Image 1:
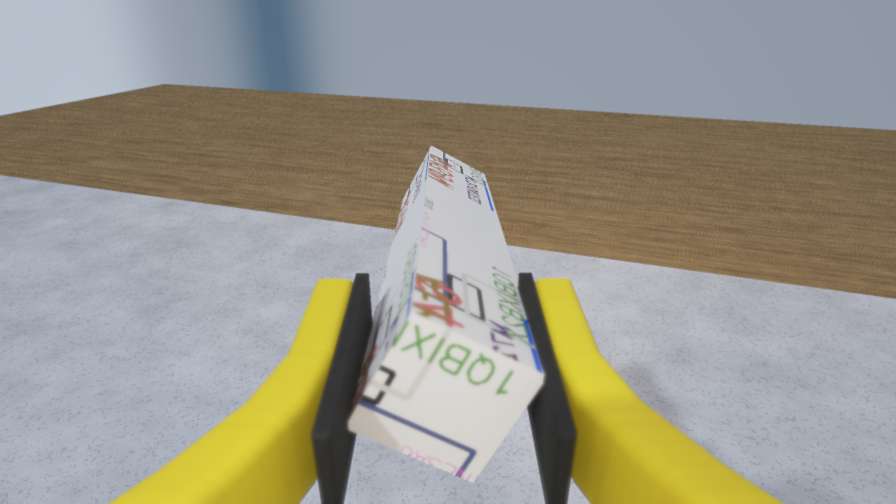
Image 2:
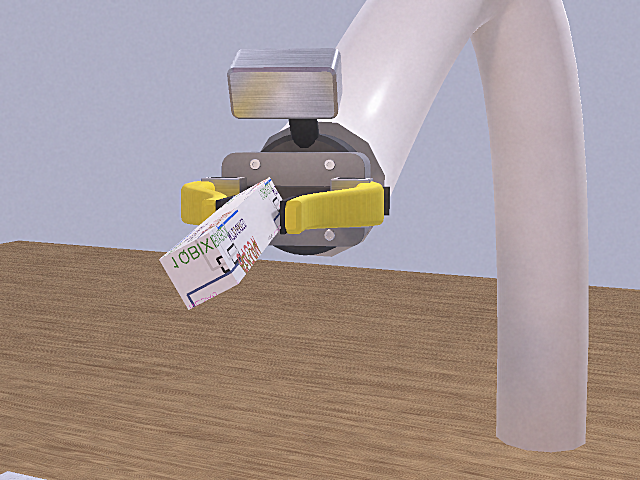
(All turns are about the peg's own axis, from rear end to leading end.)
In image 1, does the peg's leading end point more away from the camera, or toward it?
away
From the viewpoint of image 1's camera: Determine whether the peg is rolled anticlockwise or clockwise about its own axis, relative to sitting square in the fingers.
clockwise
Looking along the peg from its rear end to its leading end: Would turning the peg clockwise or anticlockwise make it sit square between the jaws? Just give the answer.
anticlockwise
